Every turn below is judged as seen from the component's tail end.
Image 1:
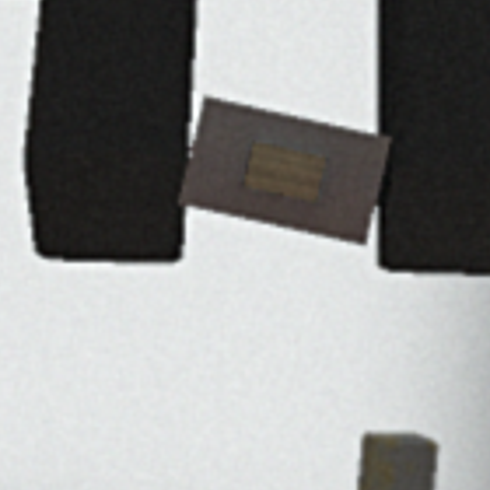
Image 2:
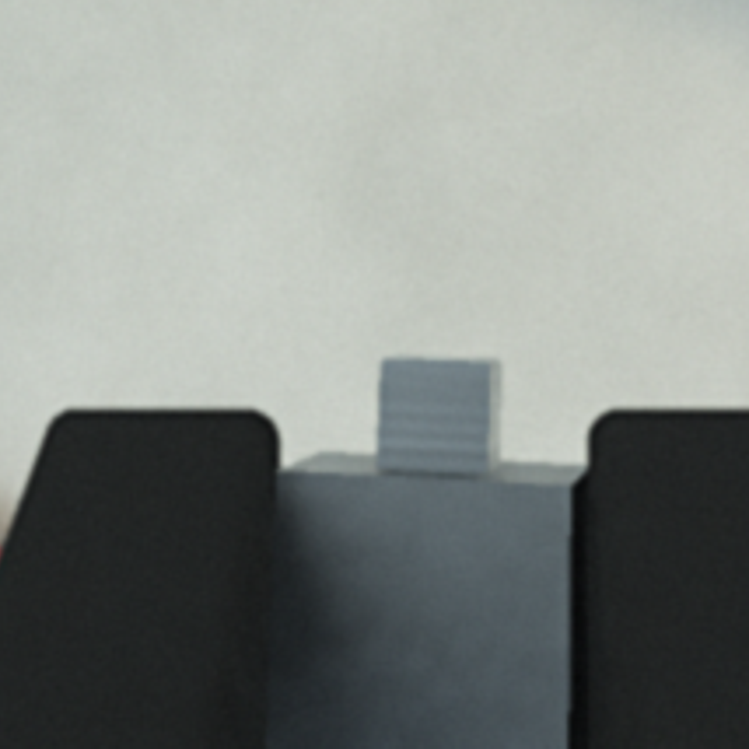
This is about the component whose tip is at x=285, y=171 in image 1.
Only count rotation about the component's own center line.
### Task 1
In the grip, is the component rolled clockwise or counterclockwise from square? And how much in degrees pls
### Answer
Counterclockwise, 10°
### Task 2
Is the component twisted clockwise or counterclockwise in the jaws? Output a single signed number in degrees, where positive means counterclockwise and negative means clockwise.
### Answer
+10
